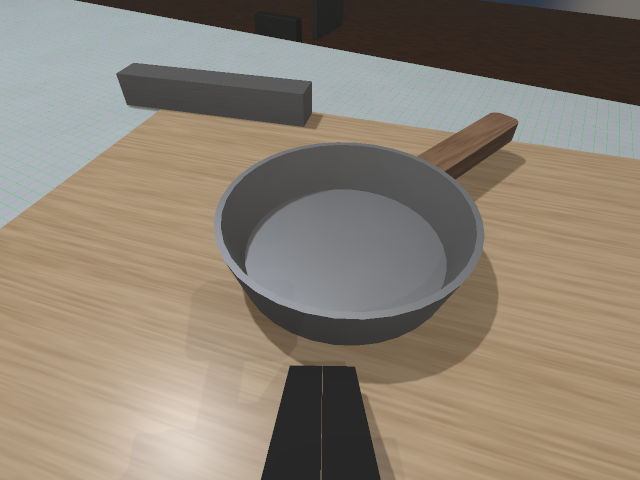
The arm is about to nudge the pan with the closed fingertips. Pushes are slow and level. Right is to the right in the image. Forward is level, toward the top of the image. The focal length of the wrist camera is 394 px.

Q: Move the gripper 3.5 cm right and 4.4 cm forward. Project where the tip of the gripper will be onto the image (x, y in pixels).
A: (393, 302)

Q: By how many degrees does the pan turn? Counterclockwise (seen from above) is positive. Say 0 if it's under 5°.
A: 14

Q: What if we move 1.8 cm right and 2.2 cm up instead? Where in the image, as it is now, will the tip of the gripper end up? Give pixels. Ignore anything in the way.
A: (369, 360)

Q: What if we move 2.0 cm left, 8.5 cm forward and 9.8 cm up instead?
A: (272, 65)

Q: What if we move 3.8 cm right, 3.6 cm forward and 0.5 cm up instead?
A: (402, 309)
